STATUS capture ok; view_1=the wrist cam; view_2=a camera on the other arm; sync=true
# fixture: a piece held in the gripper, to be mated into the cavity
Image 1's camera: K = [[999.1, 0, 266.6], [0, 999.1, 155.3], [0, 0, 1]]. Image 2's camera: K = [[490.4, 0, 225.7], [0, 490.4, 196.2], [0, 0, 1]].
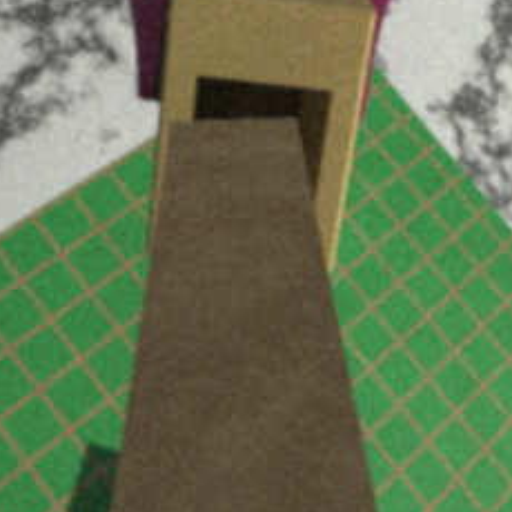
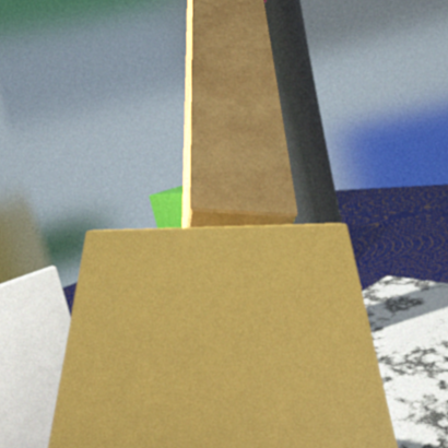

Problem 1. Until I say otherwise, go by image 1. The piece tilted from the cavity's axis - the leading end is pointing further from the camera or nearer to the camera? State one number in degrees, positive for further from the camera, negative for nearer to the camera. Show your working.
Leading end at [235, 176]
50 mm back along its center line: [240, 395]
If it were straight, that would be at [238, 397]
The difference has a component of 1.9 px nearer to the camera
At about 9.89 px/mm, that's 1.9 / 9.89 = 0.2 mm
Its back end leans asin(0.2 / 50) = 0° that way
Answer: 0

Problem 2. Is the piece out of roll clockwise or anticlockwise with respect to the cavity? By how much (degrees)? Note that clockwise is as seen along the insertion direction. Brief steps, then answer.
Across its leading end, its midline runs from [173, 178] to [295, 175]
Matched to the cavity, that would run from [174, 170] to [295, 183]
So it's rolled about 8° anticlockwise
Answer: anticlockwise, 8 degrees
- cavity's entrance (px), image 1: [256, 146]
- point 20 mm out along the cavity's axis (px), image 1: [260, 203]
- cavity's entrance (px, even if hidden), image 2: [217, 311]
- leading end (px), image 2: [235, 243]
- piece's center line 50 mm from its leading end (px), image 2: [224, 55]
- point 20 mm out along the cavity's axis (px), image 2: [215, 202]
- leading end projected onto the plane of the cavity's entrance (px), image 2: [239, 311]
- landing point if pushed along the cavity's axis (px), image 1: [234, 145]
